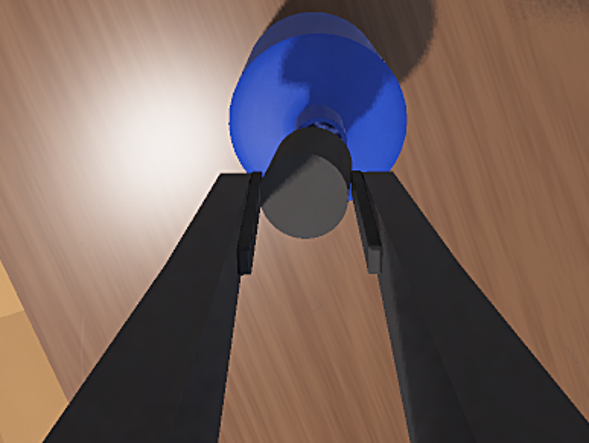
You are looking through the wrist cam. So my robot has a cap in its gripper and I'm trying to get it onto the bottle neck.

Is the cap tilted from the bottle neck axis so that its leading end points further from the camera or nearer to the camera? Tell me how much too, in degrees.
further, 1°

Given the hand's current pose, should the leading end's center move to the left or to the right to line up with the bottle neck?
right

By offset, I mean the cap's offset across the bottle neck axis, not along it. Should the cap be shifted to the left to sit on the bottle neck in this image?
No

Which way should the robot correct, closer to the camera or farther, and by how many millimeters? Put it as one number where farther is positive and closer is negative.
-0.7 mm

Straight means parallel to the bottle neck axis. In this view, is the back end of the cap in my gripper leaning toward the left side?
Yes

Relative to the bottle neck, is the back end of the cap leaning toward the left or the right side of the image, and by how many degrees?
Toward the left side, 7 degrees

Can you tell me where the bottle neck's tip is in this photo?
[320, 143]

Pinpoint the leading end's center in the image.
[313, 164]

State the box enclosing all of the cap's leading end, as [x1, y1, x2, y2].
[274, 126, 352, 201]

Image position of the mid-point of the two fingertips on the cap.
[306, 181]

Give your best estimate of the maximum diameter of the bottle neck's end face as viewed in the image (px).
53 px

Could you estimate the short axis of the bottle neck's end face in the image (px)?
51 px

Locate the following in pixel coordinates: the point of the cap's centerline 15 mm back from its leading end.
[306, 187]

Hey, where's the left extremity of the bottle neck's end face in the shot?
[293, 145]

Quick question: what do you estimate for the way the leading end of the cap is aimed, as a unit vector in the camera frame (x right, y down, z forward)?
[0.11, -0.16, 0.98]

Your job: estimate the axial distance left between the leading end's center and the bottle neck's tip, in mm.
13.2 mm

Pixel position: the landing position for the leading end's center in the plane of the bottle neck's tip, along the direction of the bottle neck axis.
[312, 146]
